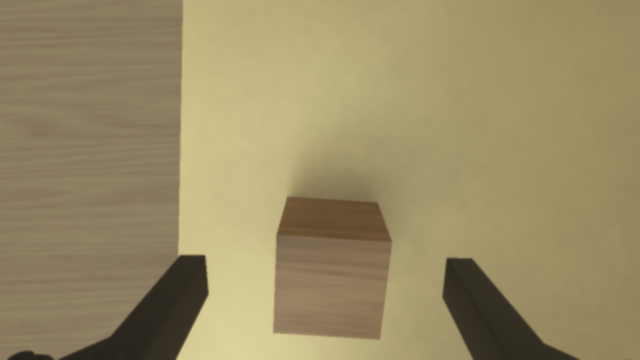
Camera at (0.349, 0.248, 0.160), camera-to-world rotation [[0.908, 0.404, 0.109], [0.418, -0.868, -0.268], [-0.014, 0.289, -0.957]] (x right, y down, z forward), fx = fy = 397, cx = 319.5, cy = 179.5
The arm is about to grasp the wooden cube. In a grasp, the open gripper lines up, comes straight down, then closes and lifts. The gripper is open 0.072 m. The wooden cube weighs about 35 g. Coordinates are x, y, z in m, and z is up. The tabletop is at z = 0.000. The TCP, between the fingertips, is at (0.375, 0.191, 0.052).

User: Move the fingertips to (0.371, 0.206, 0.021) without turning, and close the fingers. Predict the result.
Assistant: The fingers miss it, and close on air.
